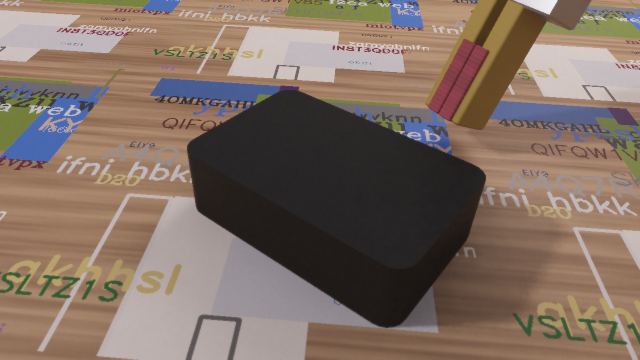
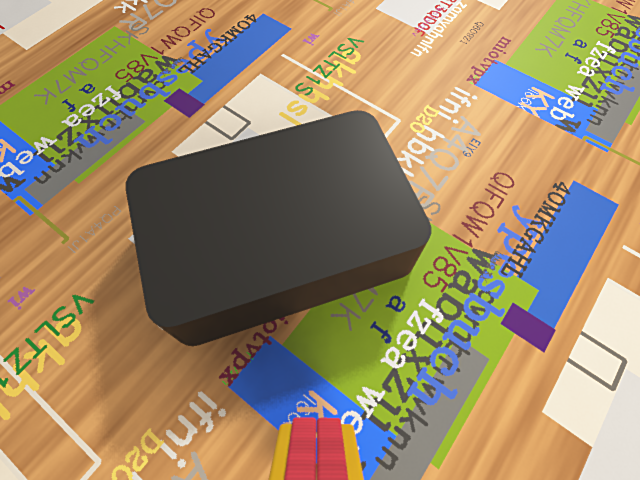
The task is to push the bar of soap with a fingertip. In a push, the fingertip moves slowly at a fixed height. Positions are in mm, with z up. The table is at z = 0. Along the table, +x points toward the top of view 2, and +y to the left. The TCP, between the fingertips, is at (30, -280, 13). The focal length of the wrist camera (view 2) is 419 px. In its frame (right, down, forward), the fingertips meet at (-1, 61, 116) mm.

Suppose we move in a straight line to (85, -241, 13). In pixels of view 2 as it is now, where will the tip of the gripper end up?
(197, 272)

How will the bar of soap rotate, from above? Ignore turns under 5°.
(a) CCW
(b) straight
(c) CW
c
